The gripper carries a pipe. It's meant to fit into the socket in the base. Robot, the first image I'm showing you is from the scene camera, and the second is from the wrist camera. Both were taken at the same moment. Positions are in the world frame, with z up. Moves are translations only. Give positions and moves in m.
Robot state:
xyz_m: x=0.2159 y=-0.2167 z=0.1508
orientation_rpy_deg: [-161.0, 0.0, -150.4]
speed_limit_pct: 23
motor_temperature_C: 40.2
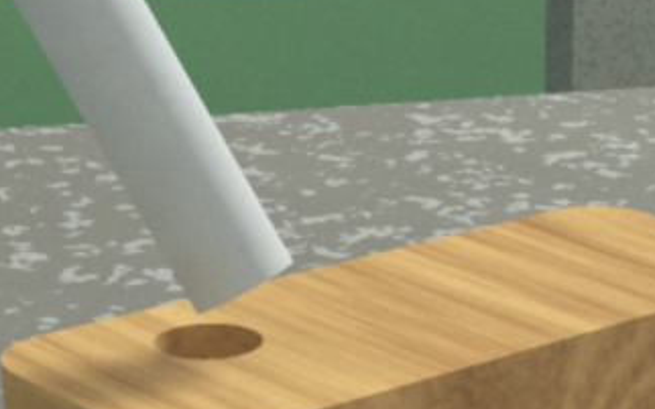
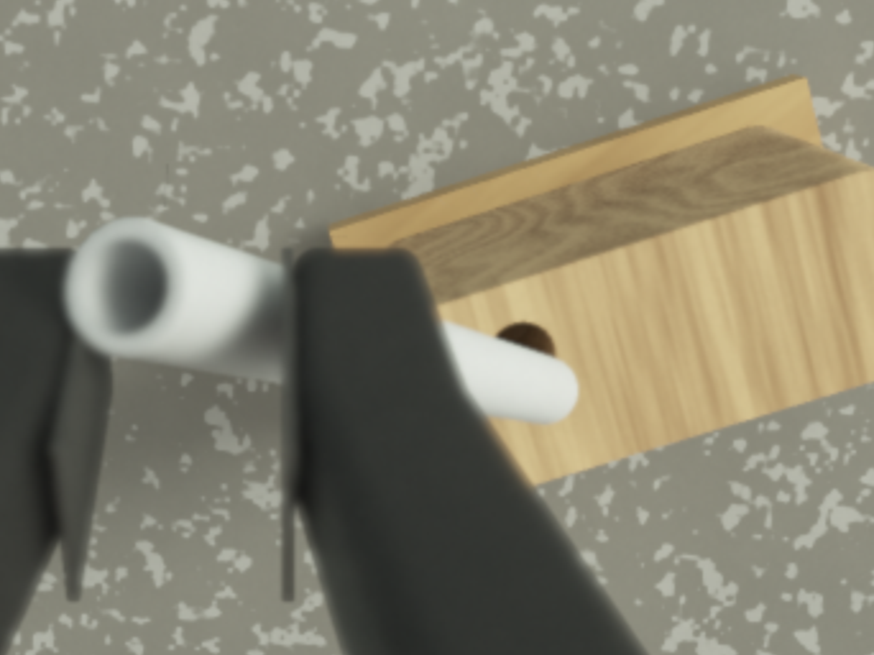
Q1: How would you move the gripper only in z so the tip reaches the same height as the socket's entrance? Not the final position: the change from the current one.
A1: x=0.0000 y=0.0000 z=-0.0056
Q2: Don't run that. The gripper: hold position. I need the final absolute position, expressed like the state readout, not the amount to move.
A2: x=0.2159 y=-0.2167 z=0.1508
